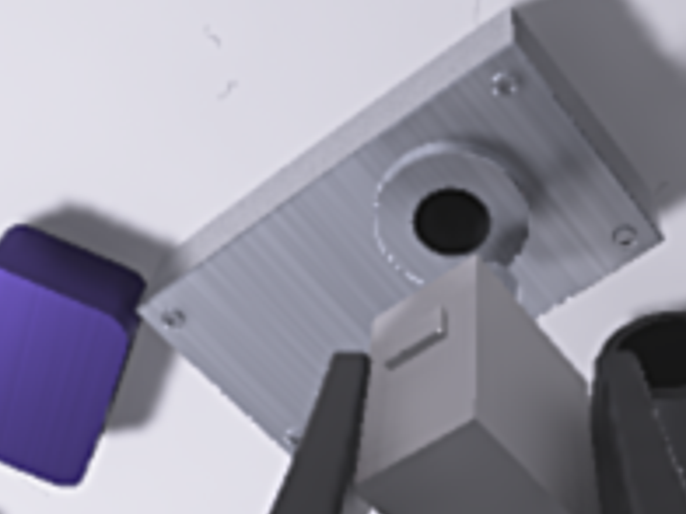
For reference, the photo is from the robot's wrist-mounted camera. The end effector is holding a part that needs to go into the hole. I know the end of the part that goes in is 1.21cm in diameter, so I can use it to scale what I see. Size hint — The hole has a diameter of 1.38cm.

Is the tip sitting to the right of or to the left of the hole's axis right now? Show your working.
Tip at (483, 289), hole at (451, 222)
Gap along the axis ≈ 8.3 mm
Pushed straight in, it lands at (483, 264)
Its miss has a component of 32.9 px to the right
Scale that way ≈ 5.73 px/mm
Offset = 32.9 / 5.73 = 5.7 mm
Answer: right
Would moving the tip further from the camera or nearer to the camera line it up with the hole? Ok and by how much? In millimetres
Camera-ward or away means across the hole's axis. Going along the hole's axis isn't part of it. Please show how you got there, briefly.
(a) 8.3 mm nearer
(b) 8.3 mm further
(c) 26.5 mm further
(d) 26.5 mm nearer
Tip at (483, 289), hole at (451, 222)
Gap along the axis ≈ 8.3 mm
Pushed straight in, it lands at (483, 264)
Its miss has a component of 40.9 px further from the camera
Scale that way ≈ 4.95 px/mm
Offset = 40.9 / 4.95 = 8.3 mm
Answer: a
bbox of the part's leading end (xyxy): [449, 261, 517, 317]
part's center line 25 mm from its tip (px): (483, 379)
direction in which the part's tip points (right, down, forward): [0.00, -0.48, 0.88]
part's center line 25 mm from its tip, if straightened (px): (483, 379)
